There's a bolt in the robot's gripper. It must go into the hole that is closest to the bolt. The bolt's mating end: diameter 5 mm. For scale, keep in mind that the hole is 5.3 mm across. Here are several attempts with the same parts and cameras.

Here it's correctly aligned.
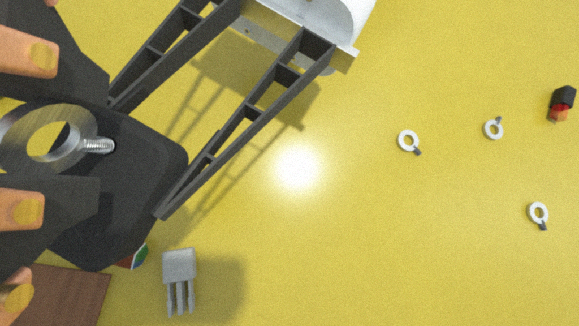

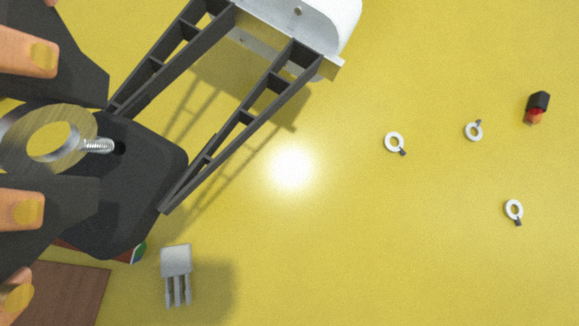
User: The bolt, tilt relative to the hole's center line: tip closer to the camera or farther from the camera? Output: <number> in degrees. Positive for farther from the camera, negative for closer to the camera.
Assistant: -1.5
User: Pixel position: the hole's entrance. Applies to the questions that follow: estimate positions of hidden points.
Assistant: [117, 148]
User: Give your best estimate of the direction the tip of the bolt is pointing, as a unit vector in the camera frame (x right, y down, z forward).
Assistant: [0.00, 0.03, 1.00]

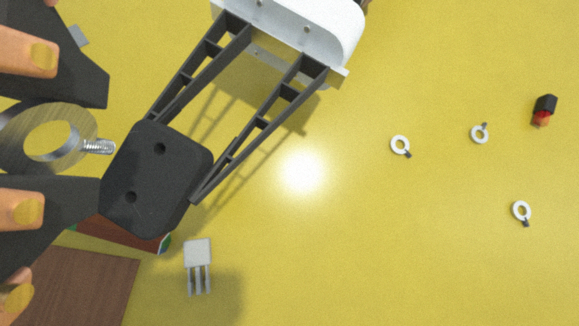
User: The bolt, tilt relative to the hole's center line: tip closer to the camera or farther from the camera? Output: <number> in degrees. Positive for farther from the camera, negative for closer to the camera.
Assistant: -1.8
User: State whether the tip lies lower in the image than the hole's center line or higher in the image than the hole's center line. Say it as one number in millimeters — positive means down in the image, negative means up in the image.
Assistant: 2.2
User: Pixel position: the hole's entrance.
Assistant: [158, 149]
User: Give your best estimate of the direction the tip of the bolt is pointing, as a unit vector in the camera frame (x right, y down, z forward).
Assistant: [0.05, 0.07, 1.00]

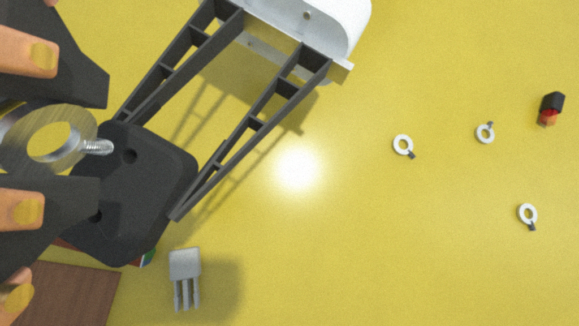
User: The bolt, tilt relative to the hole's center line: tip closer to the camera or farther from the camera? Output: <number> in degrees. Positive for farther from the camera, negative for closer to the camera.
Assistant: 0.7
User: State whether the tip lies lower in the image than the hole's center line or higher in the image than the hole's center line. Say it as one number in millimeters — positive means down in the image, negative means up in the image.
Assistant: -2.3
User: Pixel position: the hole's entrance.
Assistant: [128, 156]
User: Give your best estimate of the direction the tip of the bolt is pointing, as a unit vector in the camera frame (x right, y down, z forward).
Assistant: [-0.02, 0.06, 1.00]

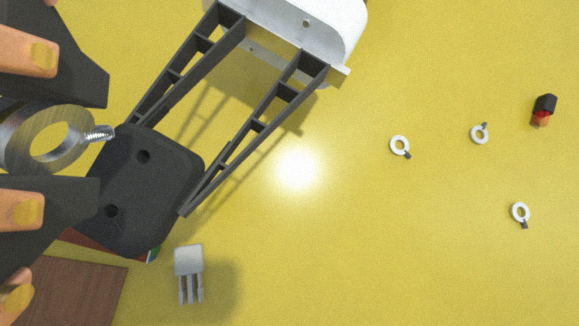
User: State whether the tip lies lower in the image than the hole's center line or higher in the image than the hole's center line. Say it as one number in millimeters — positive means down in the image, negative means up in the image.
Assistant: -6.8
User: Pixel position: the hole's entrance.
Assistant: [142, 157]
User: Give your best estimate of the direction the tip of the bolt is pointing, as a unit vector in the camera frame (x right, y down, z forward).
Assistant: [0.02, -0.22, 0.98]

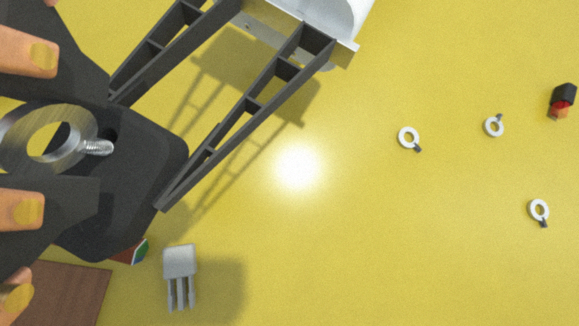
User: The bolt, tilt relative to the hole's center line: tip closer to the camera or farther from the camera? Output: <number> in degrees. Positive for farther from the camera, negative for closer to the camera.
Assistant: 0.7
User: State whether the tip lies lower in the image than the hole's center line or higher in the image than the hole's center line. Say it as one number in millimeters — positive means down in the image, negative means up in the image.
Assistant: 3.6
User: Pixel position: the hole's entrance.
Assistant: [107, 136]
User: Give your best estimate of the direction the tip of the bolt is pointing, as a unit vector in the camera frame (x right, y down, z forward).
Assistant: [-0.02, 0.06, 1.00]

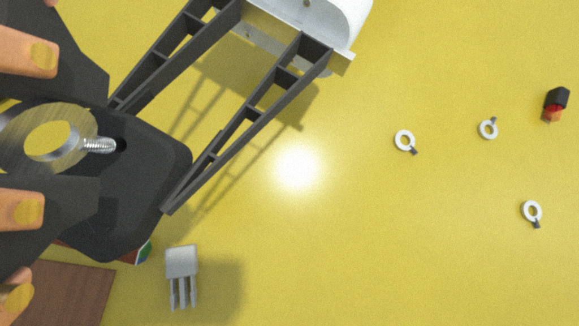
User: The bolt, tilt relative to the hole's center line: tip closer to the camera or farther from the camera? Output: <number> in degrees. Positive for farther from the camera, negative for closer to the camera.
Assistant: -3.3
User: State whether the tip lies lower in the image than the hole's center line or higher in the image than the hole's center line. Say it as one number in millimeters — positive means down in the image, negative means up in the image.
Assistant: 0.6
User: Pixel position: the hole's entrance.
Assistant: [117, 145]
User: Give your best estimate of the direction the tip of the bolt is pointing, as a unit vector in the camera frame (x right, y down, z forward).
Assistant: [0.05, 0.03, 1.00]

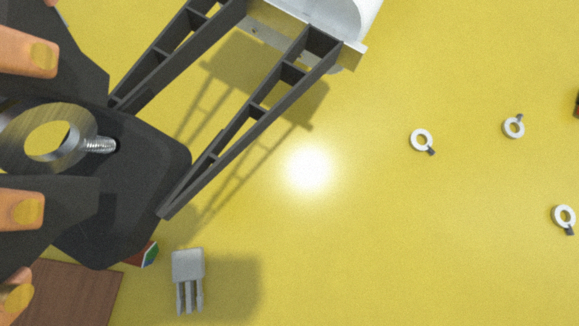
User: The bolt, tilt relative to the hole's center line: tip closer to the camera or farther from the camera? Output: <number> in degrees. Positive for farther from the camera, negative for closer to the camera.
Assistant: 0.0
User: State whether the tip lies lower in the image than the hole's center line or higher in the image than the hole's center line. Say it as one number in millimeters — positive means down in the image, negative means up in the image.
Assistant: 0.1
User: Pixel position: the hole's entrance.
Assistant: [111, 145]
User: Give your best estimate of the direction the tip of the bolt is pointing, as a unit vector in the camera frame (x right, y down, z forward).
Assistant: [0.05, 0.03, 1.00]
